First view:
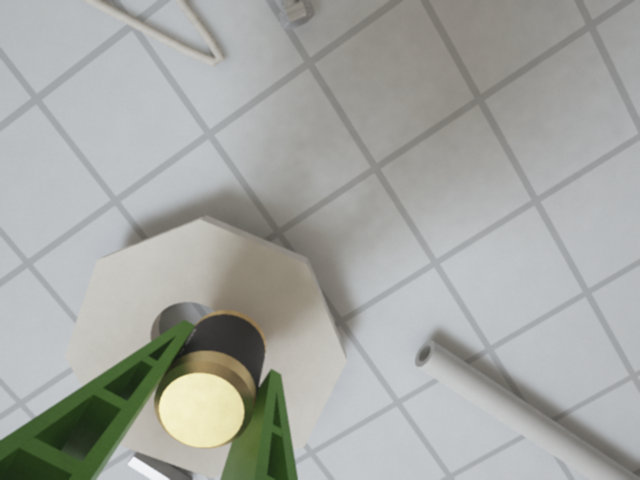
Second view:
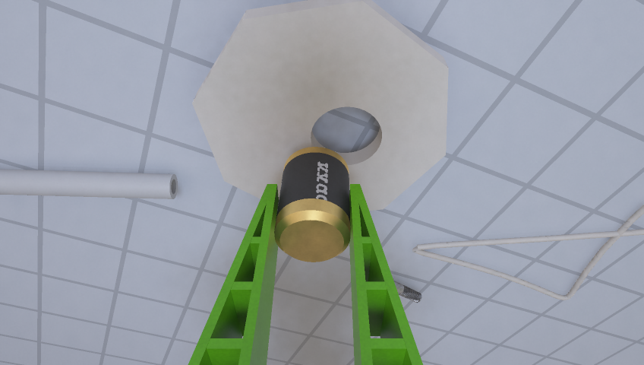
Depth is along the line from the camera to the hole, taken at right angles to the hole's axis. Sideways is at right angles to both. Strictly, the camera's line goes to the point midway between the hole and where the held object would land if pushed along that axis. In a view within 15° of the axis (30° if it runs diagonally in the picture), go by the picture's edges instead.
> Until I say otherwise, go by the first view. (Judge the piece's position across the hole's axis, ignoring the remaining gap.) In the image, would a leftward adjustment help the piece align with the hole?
Yes
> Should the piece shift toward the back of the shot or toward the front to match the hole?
Toward the back
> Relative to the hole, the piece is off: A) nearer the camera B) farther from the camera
A
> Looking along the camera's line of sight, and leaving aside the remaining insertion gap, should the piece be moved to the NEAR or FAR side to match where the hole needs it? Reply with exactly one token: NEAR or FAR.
FAR
